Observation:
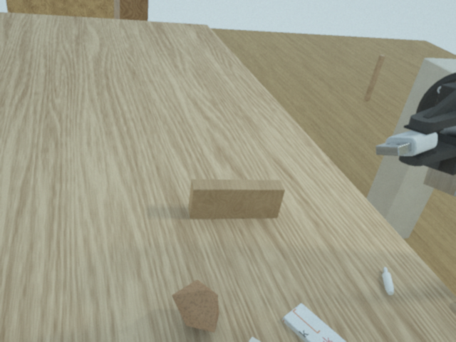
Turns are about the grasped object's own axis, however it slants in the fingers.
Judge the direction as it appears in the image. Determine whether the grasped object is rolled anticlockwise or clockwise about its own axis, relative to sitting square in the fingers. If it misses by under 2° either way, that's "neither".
Anticlockwise
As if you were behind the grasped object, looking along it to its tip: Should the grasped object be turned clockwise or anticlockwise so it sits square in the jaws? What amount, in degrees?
Anticlockwise, 17.6°
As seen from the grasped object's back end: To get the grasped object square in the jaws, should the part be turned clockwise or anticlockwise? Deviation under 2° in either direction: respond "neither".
Anticlockwise
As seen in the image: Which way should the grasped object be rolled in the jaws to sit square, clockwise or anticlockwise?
Clockwise
